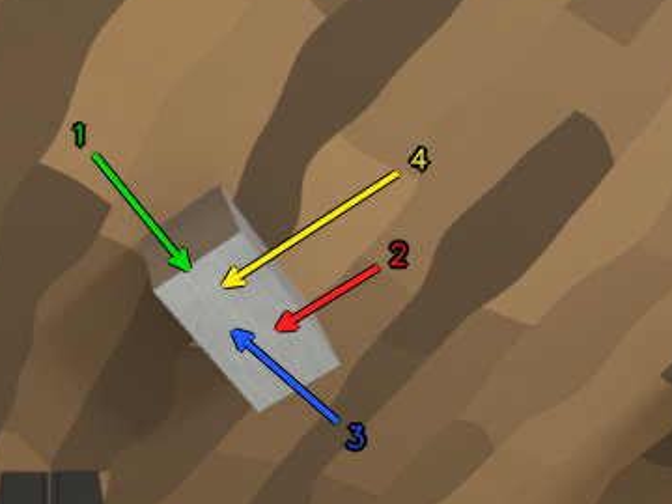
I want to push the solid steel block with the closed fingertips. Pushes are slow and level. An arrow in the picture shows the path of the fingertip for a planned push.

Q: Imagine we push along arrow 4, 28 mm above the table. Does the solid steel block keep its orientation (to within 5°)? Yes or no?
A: No
